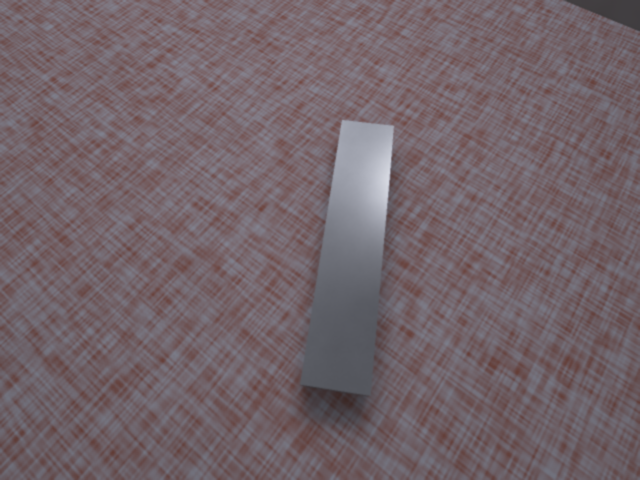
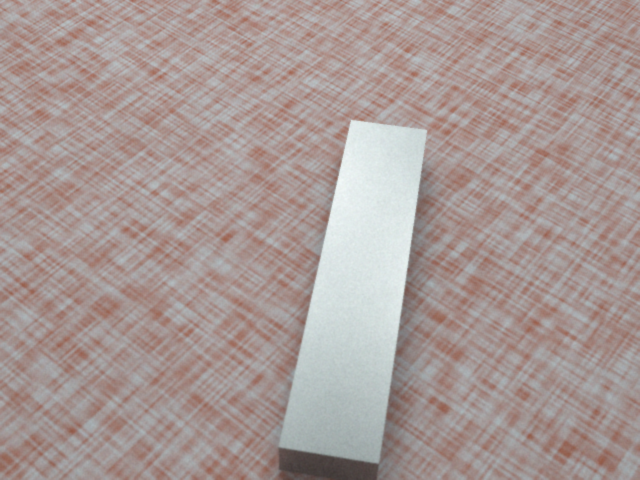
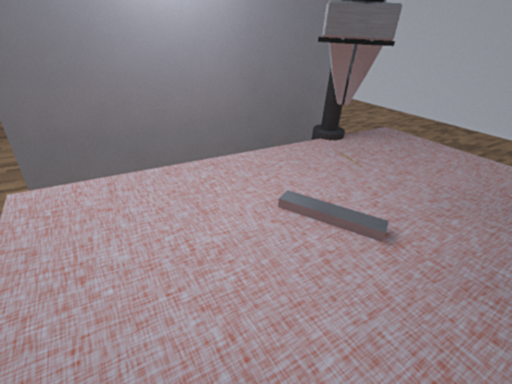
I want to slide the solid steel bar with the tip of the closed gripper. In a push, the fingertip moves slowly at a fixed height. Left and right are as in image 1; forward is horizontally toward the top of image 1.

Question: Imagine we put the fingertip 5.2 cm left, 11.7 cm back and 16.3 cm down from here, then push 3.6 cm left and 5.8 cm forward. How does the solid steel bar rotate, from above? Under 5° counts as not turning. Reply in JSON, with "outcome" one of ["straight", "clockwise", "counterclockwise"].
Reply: {"outcome": "clockwise"}
